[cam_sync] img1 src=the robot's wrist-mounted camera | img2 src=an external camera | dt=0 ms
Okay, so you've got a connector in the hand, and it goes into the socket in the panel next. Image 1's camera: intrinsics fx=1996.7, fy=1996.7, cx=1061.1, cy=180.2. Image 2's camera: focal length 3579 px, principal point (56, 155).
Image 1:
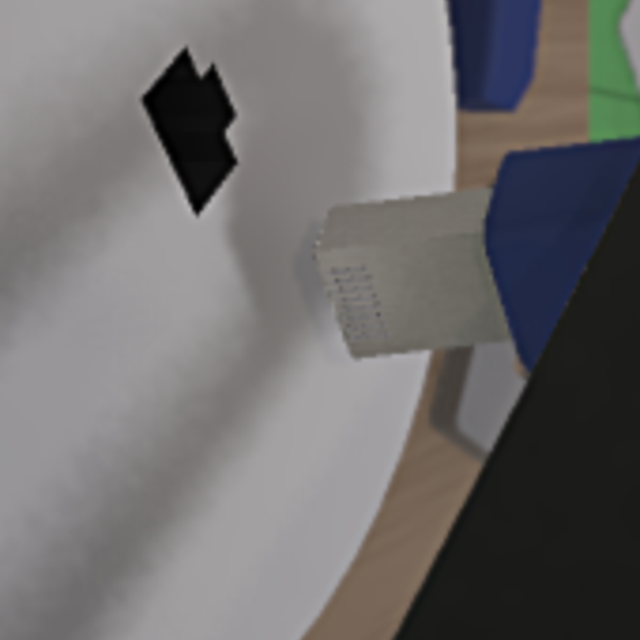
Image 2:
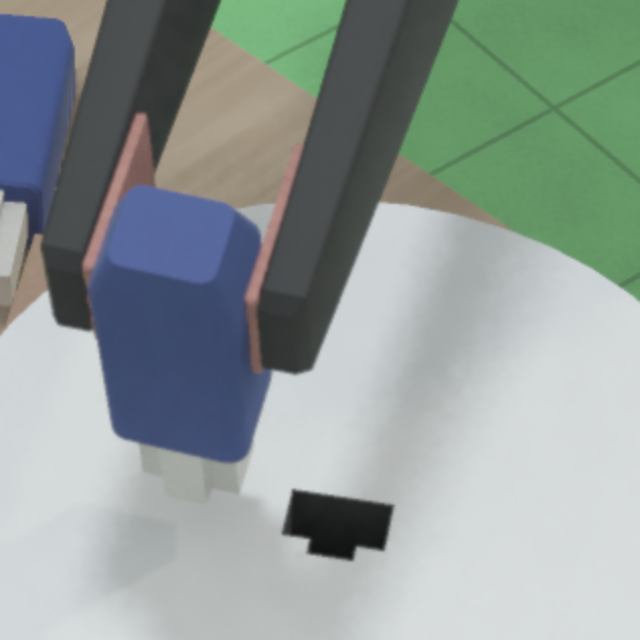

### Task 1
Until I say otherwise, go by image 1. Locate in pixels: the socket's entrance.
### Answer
(191, 132)
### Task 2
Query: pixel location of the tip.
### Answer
(339, 283)
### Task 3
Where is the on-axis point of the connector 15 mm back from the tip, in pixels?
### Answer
(513, 262)
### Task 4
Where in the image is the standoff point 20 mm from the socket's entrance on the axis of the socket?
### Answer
(418, 140)
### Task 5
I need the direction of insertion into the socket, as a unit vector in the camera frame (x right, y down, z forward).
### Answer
[-0.98, -0.04, 0.18]
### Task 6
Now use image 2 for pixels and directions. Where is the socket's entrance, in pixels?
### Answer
(338, 519)
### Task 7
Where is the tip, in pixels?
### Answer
(199, 459)
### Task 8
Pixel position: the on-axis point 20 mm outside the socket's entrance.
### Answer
(343, 406)
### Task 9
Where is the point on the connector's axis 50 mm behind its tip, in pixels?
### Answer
(173, 248)
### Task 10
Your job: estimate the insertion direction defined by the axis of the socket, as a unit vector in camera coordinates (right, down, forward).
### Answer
[0.02, 0.71, 0.70]
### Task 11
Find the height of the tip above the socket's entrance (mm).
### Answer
7.3 mm
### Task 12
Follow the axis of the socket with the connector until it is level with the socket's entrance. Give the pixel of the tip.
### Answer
(198, 499)
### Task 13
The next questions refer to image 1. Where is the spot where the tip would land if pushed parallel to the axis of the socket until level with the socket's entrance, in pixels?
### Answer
(262, 279)
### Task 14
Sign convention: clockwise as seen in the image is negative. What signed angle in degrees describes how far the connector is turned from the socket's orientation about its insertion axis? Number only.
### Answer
-5
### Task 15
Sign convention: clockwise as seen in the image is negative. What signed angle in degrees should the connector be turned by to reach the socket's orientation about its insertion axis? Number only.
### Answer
5
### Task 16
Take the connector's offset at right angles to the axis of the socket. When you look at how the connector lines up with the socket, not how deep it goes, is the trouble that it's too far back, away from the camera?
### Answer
Yes
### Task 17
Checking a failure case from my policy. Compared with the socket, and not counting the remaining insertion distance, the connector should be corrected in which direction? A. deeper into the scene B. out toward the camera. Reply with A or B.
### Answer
B
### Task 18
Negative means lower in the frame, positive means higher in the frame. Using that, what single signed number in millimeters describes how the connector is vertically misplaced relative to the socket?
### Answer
-12.1 mm
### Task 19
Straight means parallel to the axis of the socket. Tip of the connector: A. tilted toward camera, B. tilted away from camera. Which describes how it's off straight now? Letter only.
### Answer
A
